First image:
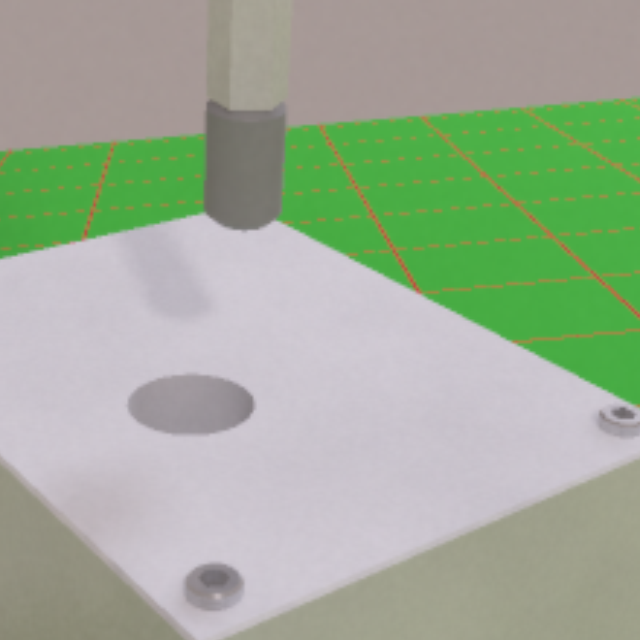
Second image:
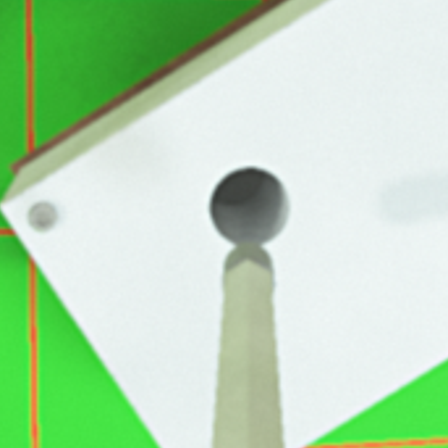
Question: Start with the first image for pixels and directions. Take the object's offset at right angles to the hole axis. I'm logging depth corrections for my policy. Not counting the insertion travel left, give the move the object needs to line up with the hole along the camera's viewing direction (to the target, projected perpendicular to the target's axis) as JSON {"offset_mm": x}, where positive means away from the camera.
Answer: {"offset_mm": 2.0}
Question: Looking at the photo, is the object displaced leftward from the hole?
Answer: No
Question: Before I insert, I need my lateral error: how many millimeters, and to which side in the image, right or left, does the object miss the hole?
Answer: 5.4 mm, right
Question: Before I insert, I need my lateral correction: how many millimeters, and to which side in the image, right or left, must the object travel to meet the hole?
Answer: 5.4 mm, left
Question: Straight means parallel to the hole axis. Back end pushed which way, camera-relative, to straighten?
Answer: Away from the camera.
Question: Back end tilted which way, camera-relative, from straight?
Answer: Toward the camera.
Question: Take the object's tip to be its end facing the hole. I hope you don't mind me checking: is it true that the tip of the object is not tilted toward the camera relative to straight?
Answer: Yes
